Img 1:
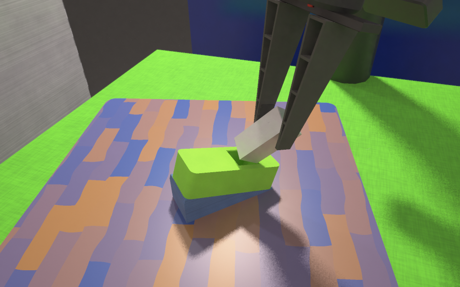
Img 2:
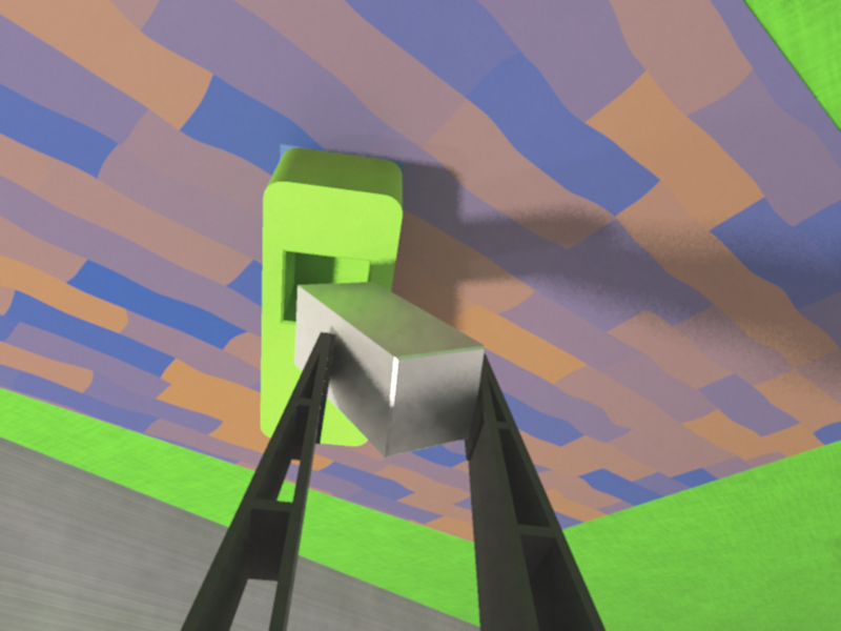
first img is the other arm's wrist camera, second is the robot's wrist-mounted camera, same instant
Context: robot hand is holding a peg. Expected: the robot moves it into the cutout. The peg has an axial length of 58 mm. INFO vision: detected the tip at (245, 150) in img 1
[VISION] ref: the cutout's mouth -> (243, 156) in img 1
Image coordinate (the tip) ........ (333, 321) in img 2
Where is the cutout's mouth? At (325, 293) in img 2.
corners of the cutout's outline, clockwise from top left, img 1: (227, 150), (247, 149), (260, 163), (239, 165)
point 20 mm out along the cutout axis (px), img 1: (249, 140)
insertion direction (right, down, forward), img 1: [-0.25, 0.85, 0.46]
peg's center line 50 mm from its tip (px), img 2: (418, 387)
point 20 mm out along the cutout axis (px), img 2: (318, 329)
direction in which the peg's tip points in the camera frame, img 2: [-0.52, -0.31, 0.80]
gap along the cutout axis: 10 mm
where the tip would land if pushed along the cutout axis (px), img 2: (336, 303)
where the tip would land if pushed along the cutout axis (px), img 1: (242, 159)
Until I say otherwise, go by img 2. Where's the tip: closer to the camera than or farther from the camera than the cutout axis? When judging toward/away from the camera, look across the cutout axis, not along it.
farther
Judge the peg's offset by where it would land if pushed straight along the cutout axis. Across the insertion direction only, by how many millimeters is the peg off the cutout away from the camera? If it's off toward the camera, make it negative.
+3 mm
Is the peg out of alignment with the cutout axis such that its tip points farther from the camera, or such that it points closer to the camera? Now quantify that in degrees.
farther, 19°
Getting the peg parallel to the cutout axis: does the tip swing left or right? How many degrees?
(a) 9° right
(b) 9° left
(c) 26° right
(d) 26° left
c
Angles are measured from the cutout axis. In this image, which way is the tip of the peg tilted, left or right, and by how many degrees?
Left, 26 degrees
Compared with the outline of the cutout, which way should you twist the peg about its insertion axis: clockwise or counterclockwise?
Twist it counterclockwise.
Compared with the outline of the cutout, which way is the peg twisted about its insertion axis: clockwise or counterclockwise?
It's twisted clockwise.
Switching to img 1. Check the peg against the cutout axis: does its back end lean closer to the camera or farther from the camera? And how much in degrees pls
closer, 13°
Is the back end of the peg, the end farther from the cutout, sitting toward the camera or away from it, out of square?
Toward the camera
